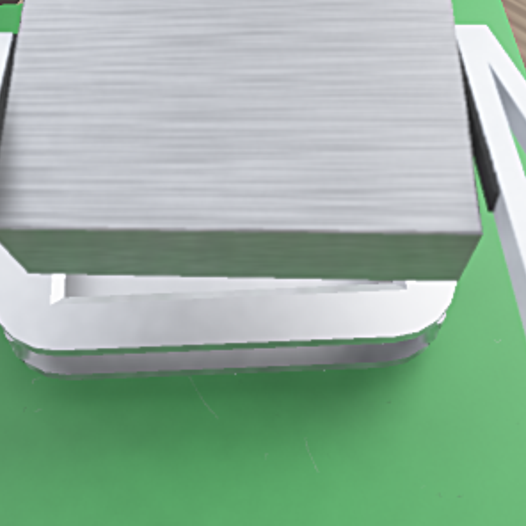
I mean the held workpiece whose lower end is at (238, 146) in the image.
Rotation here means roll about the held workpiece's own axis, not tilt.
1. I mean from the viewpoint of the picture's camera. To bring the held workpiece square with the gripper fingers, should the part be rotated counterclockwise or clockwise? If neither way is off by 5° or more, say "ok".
ok
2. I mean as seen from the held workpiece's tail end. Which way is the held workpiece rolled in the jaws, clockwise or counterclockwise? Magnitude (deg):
Clockwise, 2°
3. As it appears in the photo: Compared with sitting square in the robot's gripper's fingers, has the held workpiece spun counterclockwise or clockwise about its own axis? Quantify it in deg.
Clockwise, 2°
